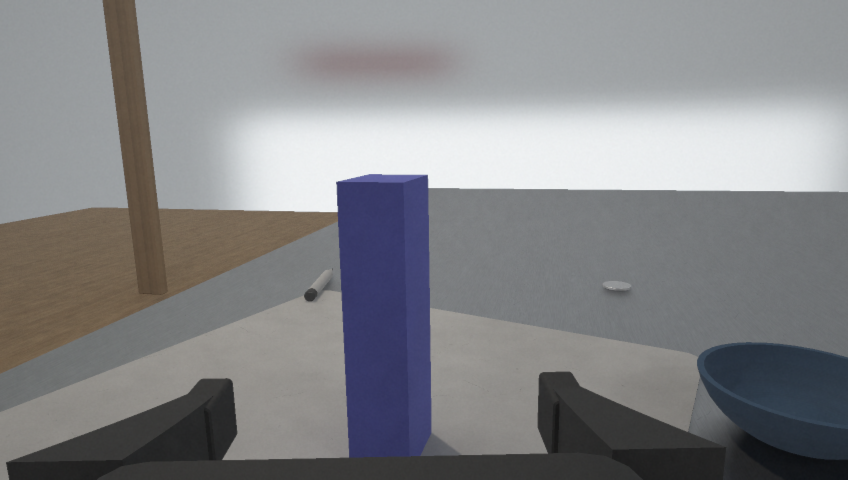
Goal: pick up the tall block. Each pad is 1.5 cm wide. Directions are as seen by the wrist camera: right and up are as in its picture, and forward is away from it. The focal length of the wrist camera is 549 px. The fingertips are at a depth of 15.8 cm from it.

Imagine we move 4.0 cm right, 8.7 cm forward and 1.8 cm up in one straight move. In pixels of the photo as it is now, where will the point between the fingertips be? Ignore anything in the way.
[488, 304]

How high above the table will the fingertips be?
5.9 cm

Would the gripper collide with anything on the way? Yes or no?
Yes

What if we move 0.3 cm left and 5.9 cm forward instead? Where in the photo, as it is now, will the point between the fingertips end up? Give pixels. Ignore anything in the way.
[388, 359]

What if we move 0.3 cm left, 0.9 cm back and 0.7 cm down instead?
[374, 440]

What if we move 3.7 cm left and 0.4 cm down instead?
[259, 418]

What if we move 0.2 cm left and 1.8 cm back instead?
[376, 425]

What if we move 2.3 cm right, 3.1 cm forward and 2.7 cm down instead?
[459, 456]

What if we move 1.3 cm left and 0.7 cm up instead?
[340, 380]

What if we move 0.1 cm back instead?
[386, 405]

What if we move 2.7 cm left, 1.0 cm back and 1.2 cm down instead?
[283, 458]
